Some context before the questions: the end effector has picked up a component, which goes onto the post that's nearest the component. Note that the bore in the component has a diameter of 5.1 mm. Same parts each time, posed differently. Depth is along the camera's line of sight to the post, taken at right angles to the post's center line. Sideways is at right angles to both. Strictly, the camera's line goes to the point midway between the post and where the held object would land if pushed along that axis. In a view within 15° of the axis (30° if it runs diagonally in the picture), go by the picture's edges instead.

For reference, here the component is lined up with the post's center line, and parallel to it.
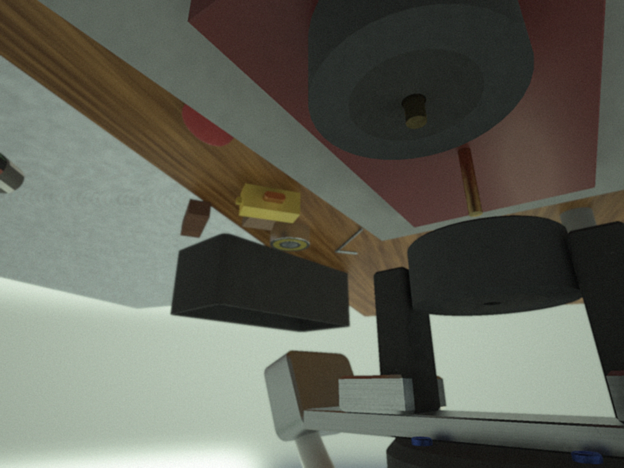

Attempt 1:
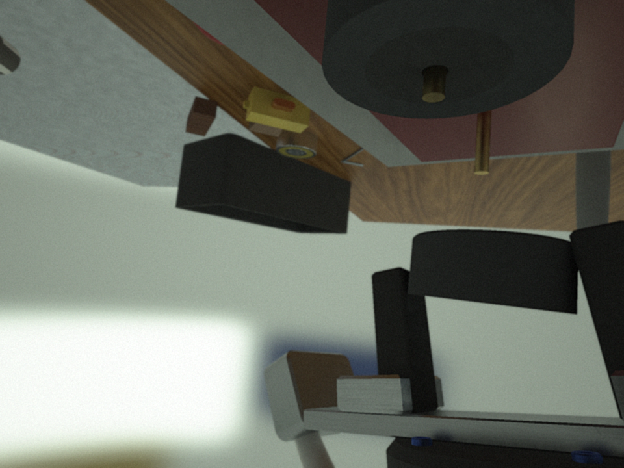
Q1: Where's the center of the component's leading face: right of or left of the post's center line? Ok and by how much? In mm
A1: 2.9 mm right

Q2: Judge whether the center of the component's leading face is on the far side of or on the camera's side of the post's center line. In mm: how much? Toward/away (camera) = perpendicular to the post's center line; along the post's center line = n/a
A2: 1.0 mm to the camera's side

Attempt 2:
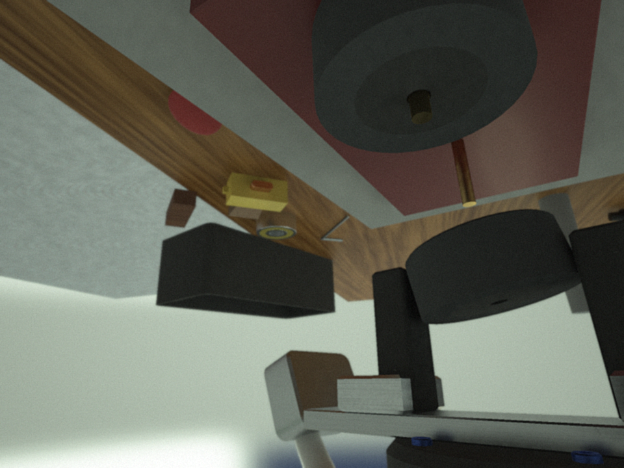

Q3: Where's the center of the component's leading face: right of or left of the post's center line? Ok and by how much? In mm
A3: 0.6 mm left

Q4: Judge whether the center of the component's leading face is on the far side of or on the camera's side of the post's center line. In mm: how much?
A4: 2.1 mm to the camera's side

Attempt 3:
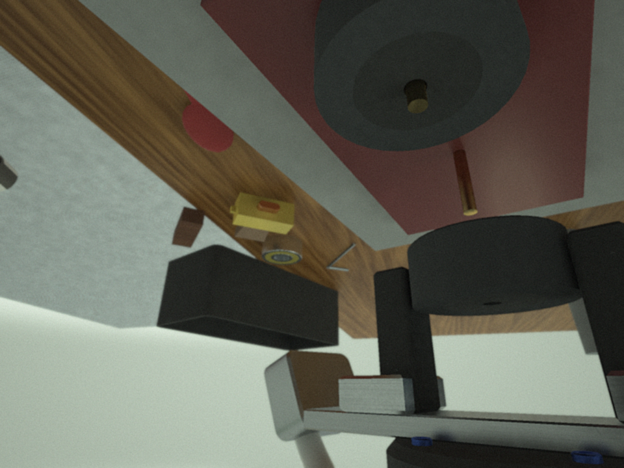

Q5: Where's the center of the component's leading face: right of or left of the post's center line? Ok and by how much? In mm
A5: 1.3 mm right

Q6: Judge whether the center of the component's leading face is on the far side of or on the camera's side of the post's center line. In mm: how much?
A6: 0.9 mm to the camera's side

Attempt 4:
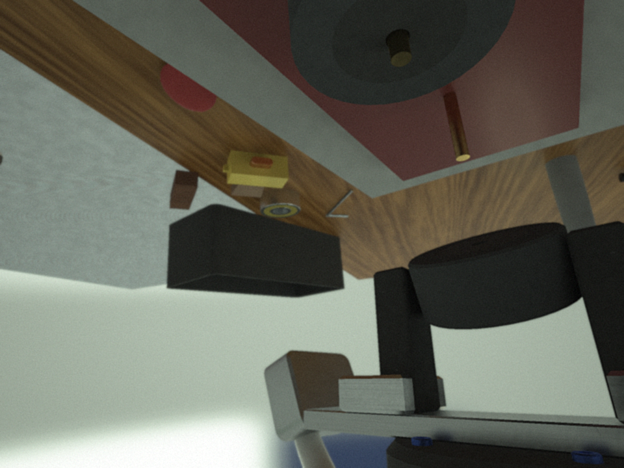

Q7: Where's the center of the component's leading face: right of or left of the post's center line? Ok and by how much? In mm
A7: 0.6 mm left

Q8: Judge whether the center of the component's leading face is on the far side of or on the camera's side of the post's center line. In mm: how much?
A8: 1.7 mm to the far side
